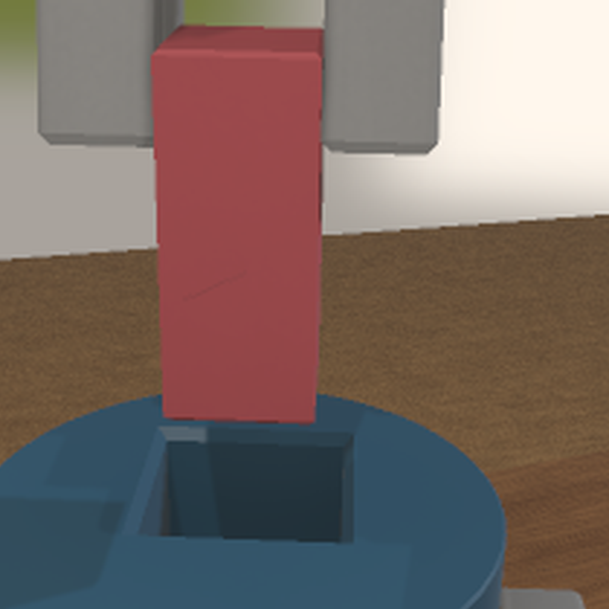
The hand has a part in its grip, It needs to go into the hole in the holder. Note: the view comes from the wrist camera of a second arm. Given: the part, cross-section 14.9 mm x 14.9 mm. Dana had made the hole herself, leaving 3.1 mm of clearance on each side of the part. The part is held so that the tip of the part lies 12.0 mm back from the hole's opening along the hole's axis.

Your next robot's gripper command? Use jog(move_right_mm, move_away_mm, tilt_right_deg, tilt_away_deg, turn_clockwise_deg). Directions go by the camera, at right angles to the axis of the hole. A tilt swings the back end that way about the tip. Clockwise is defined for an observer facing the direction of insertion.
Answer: jog(0.2, 2.2, 0, 0, 0)
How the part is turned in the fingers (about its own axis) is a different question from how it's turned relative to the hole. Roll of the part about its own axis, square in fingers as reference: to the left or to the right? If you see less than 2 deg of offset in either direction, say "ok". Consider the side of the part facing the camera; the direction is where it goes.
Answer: ok
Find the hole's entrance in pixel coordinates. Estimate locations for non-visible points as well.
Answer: (247, 479)
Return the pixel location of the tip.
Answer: (245, 391)
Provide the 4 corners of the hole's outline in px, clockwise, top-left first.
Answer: (166, 431), (344, 437), (341, 536), (135, 528)
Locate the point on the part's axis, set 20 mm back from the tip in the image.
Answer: (244, 208)
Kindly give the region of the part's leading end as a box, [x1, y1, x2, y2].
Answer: [169, 361, 313, 424]
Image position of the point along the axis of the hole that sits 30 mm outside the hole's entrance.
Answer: (247, 220)
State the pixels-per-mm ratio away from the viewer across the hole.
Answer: 4.6
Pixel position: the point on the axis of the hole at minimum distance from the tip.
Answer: (247, 382)
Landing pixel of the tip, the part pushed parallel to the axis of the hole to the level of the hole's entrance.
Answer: (245, 490)
